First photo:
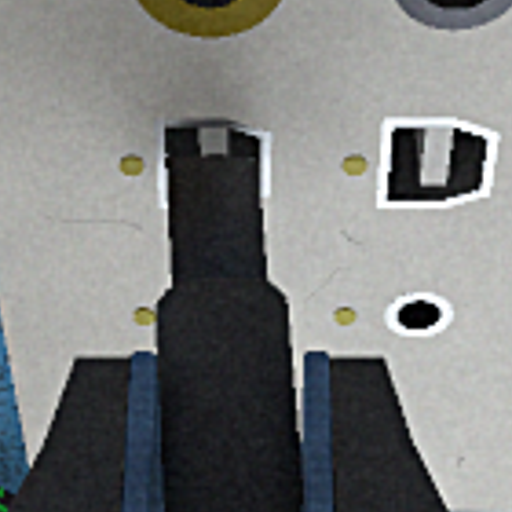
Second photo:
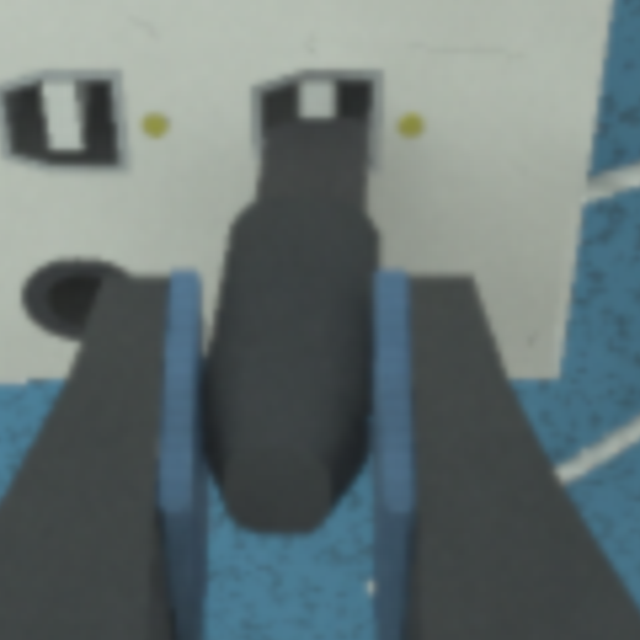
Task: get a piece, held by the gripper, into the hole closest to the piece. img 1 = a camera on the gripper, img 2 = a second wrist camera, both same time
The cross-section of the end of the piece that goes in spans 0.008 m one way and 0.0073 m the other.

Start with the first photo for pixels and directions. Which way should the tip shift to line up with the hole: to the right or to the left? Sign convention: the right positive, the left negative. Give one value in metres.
0.0001

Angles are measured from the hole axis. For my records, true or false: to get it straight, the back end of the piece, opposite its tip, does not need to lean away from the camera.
True

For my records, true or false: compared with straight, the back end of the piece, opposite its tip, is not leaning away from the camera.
False

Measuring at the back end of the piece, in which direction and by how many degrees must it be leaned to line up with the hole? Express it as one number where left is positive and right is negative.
+4°

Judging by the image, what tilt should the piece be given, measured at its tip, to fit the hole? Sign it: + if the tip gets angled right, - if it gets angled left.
4°

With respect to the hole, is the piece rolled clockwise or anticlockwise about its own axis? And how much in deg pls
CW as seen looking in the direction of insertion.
0°

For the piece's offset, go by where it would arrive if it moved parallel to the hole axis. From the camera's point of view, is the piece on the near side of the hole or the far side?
The near side.

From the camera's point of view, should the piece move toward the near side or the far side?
Toward the far side.
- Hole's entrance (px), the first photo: (213,164)
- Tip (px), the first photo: (212,181)
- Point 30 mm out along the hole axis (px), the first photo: (207,464)
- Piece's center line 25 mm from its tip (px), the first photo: (231,466)
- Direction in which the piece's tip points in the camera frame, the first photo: [-0.07, -0.90, 0.42]
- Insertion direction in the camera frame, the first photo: [0.00, -0.81, 0.59]
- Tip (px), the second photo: (317,164)
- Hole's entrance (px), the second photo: (316,123)
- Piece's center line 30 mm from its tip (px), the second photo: (283,440)
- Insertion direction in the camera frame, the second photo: [0.00, -0.77, 0.64]
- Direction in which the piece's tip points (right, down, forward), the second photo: [0.07, -0.62, 0.78]
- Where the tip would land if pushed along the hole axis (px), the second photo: (317,134)
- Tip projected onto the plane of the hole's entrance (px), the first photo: (213,154)

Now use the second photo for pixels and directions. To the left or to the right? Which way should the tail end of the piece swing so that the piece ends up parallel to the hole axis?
Right

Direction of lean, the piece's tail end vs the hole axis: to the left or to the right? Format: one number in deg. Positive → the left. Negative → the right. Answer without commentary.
4

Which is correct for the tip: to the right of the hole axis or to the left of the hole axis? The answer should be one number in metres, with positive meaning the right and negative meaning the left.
0.0000

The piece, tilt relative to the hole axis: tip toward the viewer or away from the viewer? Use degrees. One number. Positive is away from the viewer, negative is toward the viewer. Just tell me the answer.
11

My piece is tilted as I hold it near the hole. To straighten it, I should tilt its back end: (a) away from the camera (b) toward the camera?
a
